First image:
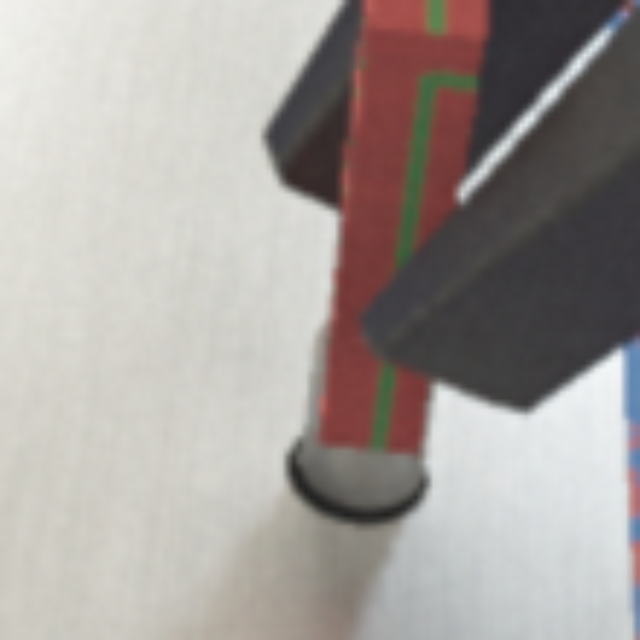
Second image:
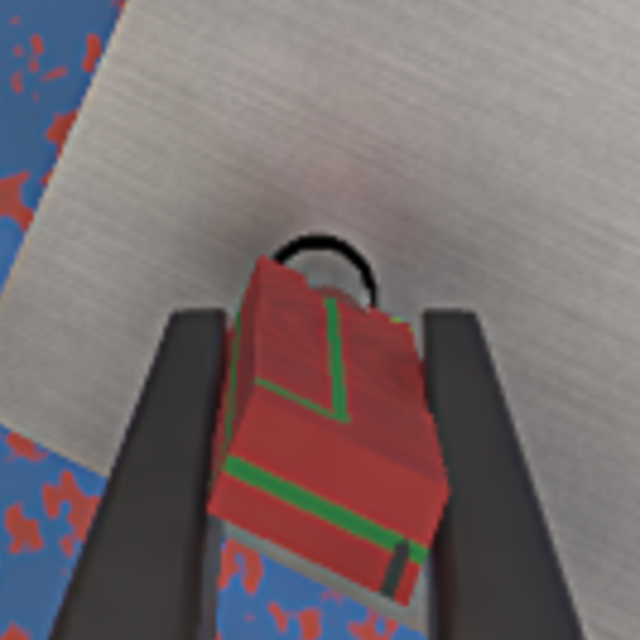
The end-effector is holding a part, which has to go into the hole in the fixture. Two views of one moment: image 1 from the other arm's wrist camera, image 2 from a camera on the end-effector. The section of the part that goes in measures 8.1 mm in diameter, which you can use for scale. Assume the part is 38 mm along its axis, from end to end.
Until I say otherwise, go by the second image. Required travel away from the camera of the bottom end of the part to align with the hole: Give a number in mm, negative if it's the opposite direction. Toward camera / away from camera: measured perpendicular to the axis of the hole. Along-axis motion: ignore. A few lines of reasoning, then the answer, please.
The second image: tip at [317, 305], hole at [318, 300]
The first image: tip at [361, 468], hole at [357, 472]
Let g be the gap along the axis, d the offset away from the second image's camera, and s the offset to the right in the second image
s ≈ 0.0 mm
In the second image it looks 0.3 mm out along the axis: 0.27 g + 0.96 d = 0.3
In the first image it looks 0.3 mm out along the axis: 0.72 g + 0.28 d + 0.64 s = 0.3
Solving: g = 0.3 mm, d = 0.2 mm
=> -0.2
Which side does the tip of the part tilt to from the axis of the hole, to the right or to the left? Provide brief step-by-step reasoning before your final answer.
Tip at [317, 305]
30 mm back along its center line: [325, 446]
If it were straight, that would be at [306, 458]
The difference has a component of 18.7 px to the right
At about 16.02 px/mm, that's 18.7 / 16.02 = 1.2 mm
Its back end leans asin(1.2 / 30) = 2° that way, so its tip points to the left
=> Left
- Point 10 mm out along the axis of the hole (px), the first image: [377, 360]
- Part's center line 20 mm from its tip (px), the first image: [393, 226]
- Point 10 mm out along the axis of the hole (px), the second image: [314, 343]
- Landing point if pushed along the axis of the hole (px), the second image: [317, 303]
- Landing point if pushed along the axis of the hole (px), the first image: [361, 472]
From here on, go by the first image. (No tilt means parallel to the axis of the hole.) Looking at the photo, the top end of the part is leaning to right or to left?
left
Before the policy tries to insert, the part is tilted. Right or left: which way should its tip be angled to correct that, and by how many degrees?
Left, 2 degrees
